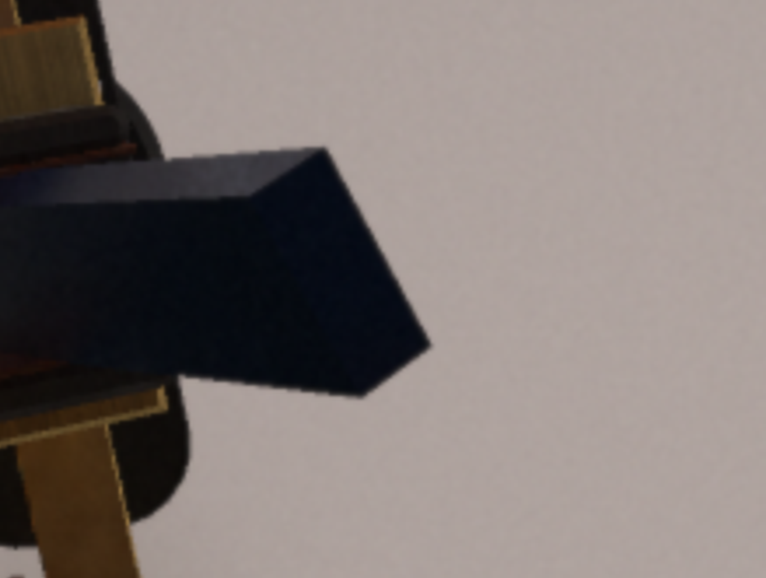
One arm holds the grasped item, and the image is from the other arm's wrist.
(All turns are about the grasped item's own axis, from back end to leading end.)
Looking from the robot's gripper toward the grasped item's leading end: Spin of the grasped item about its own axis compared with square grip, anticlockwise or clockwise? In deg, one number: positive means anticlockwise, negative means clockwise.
-19
